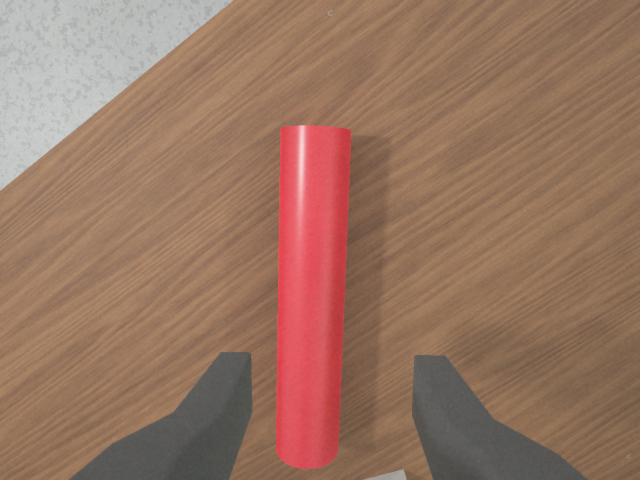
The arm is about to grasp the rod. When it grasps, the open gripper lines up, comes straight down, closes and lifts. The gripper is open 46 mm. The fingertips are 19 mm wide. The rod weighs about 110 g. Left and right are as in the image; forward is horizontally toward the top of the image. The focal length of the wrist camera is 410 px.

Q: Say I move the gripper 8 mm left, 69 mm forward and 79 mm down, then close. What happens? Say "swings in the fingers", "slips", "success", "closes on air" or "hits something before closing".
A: success

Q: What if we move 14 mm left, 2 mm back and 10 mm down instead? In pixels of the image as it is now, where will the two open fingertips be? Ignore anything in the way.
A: [213, 372] and [360, 375]
